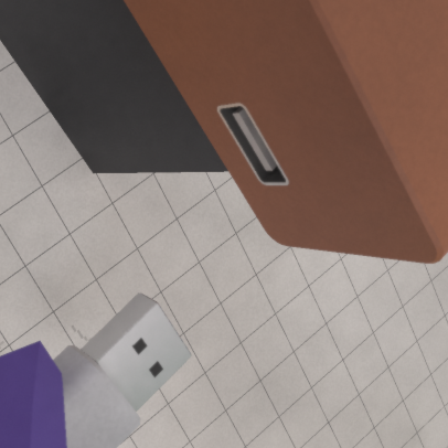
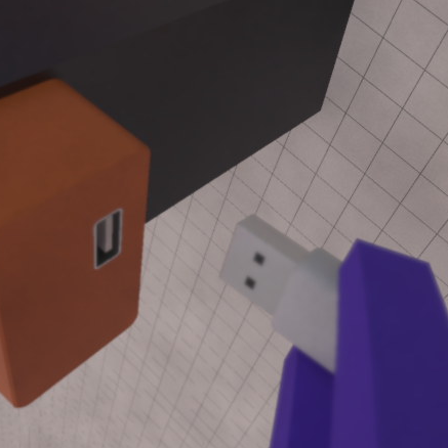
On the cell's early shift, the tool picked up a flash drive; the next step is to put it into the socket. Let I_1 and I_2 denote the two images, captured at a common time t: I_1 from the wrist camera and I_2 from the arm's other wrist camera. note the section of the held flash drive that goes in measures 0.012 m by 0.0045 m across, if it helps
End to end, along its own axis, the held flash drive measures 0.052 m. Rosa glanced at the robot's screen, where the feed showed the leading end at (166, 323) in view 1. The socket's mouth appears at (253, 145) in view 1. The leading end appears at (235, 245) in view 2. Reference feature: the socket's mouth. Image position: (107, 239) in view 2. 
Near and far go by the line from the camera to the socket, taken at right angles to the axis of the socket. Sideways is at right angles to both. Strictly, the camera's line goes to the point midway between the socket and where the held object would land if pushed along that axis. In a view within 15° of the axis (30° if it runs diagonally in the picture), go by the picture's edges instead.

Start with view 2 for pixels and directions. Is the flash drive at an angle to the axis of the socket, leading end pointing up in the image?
no
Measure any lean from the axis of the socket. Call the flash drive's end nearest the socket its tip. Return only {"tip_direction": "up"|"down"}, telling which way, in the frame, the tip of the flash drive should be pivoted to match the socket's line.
{"tip_direction": "up"}
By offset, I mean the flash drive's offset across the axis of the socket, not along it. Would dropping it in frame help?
Yes
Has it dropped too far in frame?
No
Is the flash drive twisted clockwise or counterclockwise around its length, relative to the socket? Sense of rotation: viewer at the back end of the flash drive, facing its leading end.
clockwise
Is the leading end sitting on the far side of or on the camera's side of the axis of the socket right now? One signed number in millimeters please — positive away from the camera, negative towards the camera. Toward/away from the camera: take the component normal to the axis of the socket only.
-8.7
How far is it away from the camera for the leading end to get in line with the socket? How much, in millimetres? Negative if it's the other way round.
8.7
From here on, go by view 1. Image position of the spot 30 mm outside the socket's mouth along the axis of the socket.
(96, 293)
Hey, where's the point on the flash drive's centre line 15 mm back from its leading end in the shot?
(92, 397)
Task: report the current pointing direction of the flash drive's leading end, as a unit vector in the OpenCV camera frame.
[0.72, -0.67, 0.16]
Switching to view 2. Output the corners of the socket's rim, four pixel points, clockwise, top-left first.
(95, 223), (120, 209), (118, 253), (96, 268)
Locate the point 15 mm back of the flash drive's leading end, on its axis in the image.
(309, 297)
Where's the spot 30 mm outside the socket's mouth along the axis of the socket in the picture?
(230, 343)
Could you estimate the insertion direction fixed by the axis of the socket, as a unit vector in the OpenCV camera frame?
[-0.79, -0.56, 0.27]
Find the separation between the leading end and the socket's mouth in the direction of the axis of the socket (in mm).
22.6 mm
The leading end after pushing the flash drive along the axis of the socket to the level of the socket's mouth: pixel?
(138, 169)
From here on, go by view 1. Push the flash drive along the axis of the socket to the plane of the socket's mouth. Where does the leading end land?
(269, 222)
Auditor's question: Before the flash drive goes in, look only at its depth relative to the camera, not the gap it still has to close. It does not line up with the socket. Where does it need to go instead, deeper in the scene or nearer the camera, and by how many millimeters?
Nearer the camera, 12.1 mm
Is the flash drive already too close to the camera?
No
